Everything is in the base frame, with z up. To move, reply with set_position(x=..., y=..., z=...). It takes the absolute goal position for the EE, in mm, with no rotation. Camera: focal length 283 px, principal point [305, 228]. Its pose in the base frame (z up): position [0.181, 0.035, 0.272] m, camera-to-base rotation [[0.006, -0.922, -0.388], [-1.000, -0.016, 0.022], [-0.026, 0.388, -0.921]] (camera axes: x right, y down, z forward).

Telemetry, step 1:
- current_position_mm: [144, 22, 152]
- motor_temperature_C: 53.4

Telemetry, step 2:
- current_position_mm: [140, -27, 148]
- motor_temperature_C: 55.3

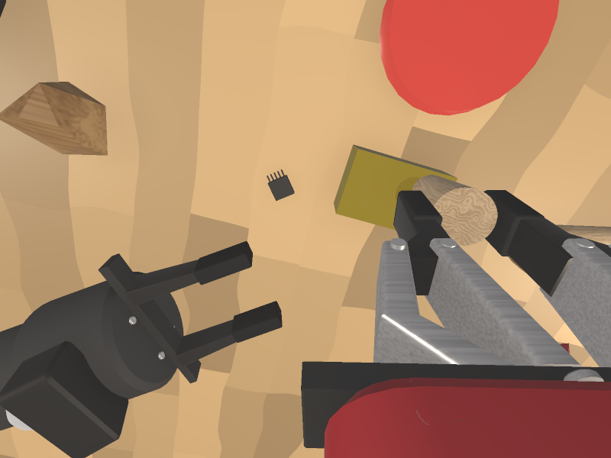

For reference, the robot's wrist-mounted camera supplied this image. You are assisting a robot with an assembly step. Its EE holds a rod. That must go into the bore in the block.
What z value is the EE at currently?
148

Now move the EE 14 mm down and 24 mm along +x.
set_position(x=164, y=-27, z=134)
